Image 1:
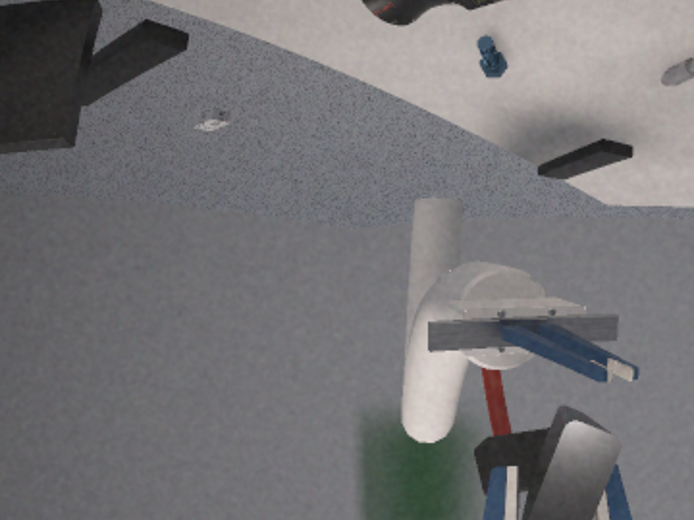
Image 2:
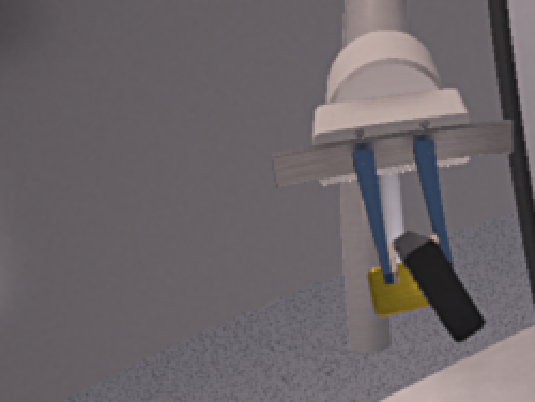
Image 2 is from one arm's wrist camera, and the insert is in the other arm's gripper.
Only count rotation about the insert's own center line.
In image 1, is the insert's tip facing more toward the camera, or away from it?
away

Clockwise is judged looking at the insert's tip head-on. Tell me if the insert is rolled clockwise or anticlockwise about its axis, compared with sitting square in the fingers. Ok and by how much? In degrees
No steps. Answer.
24° anticlockwise
